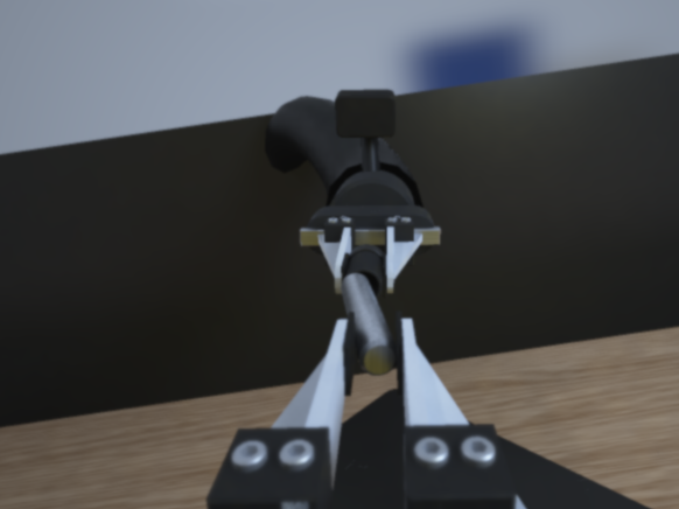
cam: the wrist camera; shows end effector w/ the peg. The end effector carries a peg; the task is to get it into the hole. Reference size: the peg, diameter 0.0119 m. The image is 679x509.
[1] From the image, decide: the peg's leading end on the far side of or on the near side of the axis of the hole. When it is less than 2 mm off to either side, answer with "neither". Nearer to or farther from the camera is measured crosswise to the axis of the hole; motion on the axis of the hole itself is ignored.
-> near side

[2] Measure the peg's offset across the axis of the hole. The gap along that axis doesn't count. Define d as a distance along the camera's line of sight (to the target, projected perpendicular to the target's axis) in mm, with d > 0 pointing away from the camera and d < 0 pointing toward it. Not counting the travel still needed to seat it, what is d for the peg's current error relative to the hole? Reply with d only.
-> -4.9

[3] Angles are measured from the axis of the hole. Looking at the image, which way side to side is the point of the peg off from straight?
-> Left

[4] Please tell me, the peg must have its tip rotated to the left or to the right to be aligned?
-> To the right.

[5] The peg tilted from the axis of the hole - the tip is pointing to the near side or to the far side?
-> far side

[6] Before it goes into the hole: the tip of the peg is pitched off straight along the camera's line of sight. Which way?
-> Away from the lens

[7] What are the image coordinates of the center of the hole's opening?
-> (363, 286)

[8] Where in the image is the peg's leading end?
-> (354, 285)

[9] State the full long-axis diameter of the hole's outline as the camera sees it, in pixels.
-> 32

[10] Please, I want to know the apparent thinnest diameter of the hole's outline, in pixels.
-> 30

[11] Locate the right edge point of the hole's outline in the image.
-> (379, 289)

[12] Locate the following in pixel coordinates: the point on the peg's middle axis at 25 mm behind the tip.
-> (362, 309)

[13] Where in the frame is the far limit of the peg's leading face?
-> (353, 296)

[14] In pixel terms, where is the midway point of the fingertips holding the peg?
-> (375, 333)

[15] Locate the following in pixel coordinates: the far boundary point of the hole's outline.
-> (360, 301)

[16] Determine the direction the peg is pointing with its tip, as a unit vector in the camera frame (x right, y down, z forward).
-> [-0.20, -0.20, 0.96]

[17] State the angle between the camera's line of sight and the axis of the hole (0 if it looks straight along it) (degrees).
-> 22

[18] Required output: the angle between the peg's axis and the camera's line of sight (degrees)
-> 21

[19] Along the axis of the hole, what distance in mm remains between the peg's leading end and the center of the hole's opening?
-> 12.5 mm

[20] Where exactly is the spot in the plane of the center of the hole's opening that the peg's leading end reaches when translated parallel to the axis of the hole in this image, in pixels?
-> (356, 275)

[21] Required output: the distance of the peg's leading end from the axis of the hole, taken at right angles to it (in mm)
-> 6.1
